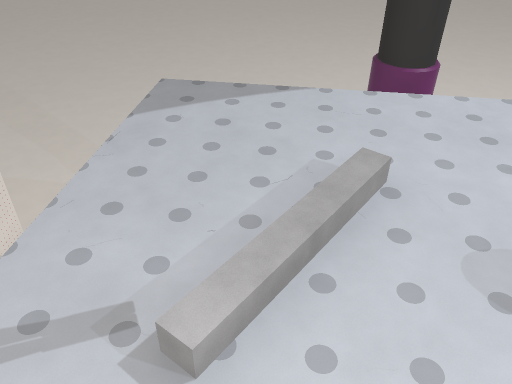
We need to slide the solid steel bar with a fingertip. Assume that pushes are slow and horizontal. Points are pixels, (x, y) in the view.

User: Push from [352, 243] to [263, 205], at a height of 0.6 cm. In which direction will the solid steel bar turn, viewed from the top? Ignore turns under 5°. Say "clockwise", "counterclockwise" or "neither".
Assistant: counterclockwise
